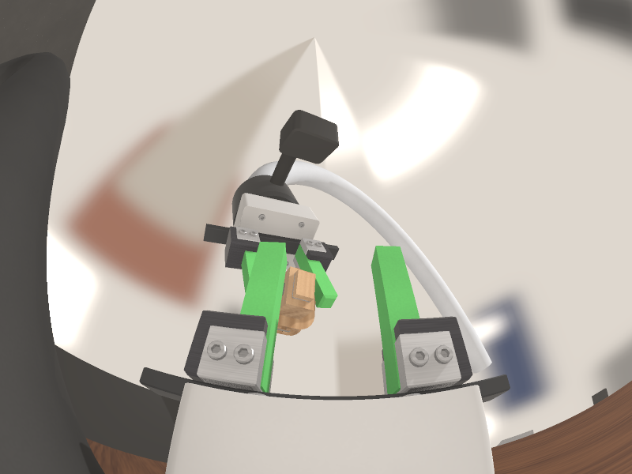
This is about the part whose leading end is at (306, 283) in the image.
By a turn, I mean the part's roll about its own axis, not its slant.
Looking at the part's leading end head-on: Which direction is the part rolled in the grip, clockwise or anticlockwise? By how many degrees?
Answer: 12° clockwise
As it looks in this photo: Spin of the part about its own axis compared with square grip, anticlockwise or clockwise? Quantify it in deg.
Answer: 12° clockwise
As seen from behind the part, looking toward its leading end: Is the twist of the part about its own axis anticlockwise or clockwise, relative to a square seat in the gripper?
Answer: anticlockwise
